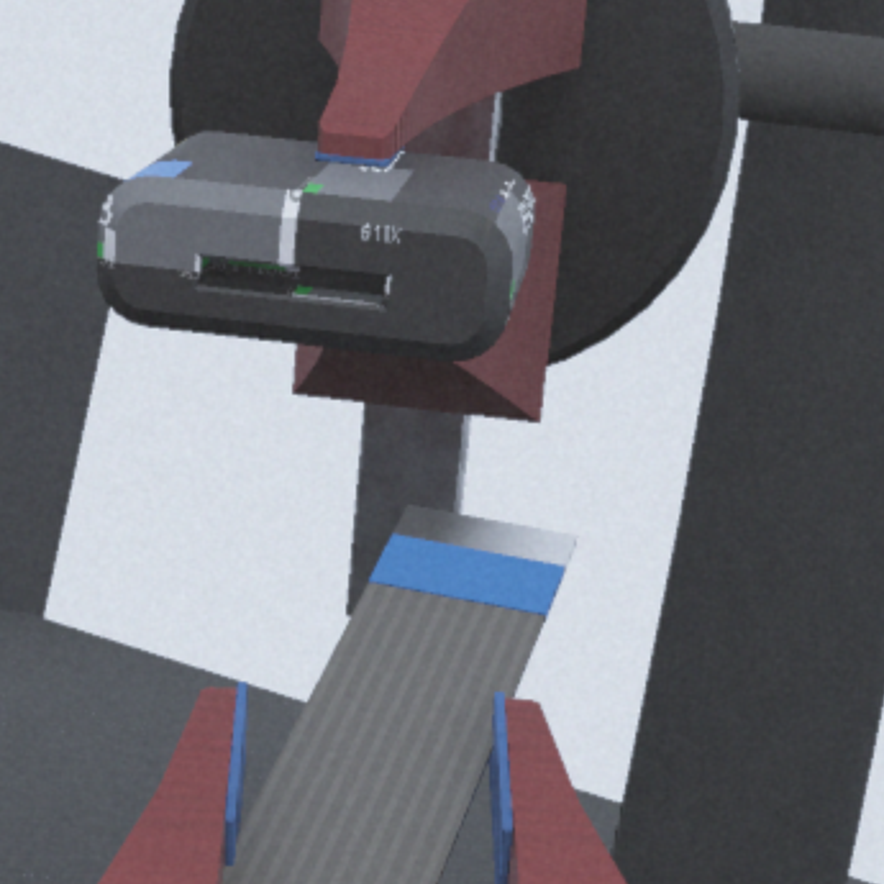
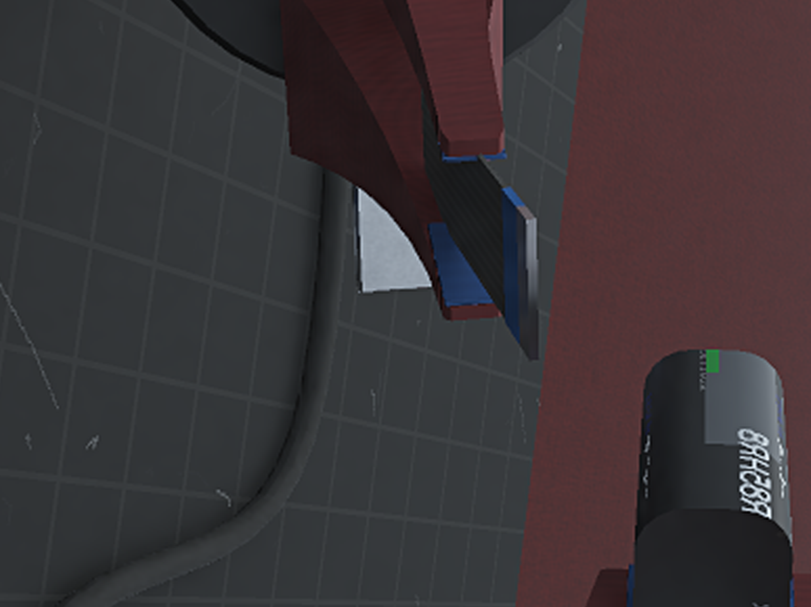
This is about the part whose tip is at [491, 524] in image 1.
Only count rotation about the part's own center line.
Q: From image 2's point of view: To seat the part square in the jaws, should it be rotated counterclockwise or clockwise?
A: Counterclockwise
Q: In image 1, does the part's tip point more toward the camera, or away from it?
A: Away
